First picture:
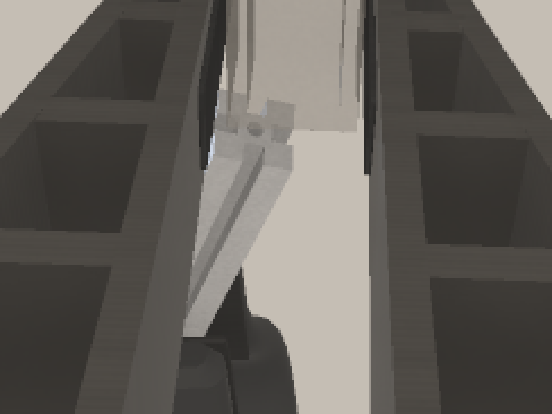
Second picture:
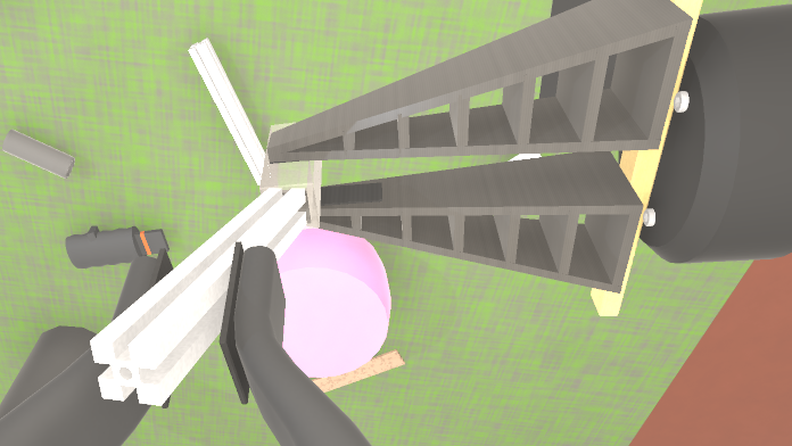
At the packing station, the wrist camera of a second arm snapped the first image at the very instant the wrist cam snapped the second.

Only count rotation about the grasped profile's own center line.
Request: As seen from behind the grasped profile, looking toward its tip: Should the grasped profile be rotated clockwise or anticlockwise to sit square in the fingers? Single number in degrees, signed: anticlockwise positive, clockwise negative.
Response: +4
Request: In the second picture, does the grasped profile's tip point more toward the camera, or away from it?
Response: away
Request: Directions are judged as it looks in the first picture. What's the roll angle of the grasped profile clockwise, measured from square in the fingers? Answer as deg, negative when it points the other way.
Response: -4
